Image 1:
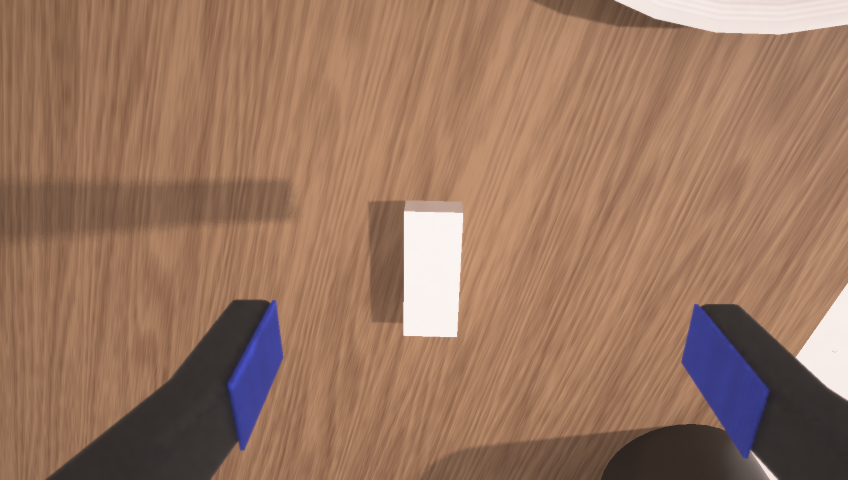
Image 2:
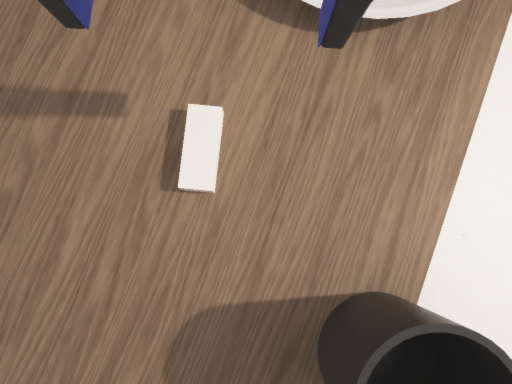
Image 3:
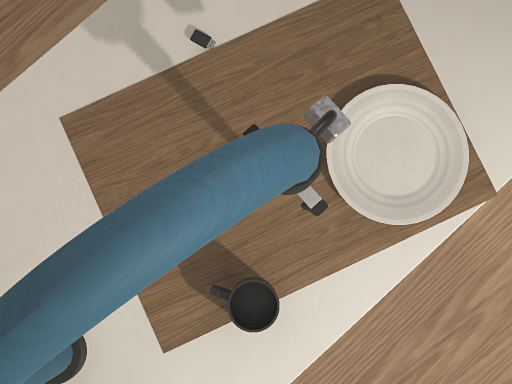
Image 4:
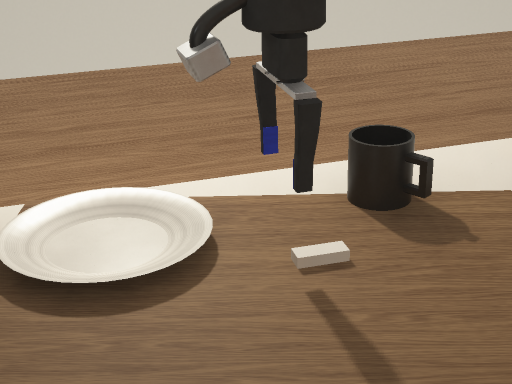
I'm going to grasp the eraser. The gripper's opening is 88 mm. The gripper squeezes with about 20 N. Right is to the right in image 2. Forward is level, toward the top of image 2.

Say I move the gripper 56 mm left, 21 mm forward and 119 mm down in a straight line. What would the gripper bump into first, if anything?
The table
